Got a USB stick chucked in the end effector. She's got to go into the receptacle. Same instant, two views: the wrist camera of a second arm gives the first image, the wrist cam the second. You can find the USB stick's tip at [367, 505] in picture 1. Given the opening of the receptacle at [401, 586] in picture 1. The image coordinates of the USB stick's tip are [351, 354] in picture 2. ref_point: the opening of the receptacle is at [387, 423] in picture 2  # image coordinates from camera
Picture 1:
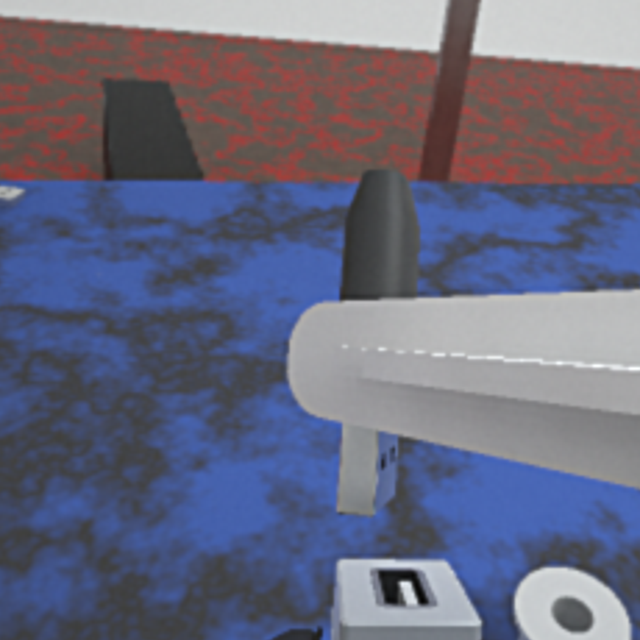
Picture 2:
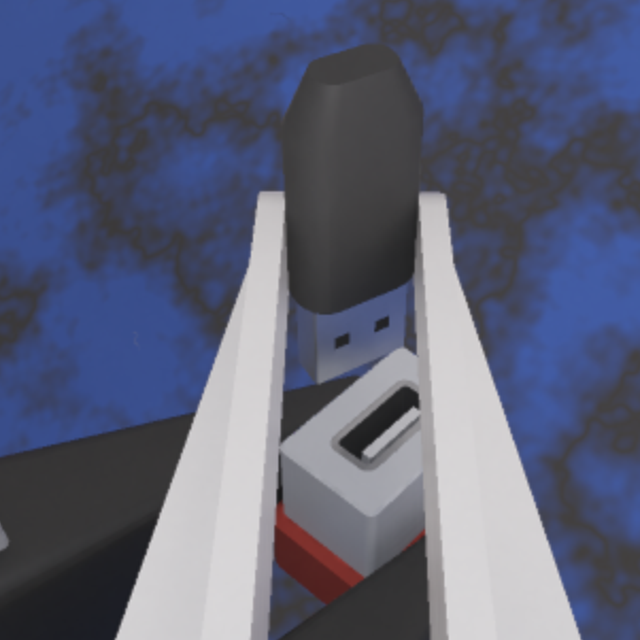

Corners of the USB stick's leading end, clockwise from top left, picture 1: [335, 514], [360, 493], [395, 496], [373, 517]
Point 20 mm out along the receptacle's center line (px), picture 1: [411, 417]
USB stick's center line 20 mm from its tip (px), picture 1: [377, 337]
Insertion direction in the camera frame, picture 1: [-0.05, 0.99, -0.13]
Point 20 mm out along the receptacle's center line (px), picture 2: [391, 306]
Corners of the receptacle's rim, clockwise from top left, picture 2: [336, 443], [404, 384], [436, 405], [368, 466]
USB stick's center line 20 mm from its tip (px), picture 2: [352, 225]
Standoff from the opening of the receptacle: 10 mm
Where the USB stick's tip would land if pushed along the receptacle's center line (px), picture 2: [351, 408]
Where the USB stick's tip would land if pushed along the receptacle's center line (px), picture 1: [361, 589]
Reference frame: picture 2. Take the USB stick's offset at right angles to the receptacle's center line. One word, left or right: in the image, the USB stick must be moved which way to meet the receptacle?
right
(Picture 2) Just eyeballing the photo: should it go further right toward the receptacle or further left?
It should go further right.
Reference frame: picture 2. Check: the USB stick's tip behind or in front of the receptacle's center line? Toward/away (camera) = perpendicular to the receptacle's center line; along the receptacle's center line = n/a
Behind
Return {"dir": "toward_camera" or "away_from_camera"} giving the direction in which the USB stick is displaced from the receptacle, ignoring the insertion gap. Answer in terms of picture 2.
{"dir": "away_from_camera"}
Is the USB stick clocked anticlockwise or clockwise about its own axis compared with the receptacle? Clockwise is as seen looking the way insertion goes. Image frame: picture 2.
Clockwise
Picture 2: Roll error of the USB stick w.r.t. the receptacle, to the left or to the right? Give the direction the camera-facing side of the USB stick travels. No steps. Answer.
Left
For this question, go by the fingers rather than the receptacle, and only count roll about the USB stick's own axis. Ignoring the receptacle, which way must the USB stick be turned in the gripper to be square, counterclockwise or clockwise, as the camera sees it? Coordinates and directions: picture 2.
It must be turned clockwise in the gripper.
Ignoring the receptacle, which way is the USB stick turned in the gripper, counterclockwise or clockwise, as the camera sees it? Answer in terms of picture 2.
It's turned counterclockwise in the gripper.
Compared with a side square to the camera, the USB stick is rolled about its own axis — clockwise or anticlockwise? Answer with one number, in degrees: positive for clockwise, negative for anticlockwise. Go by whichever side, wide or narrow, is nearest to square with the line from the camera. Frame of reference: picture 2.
-31
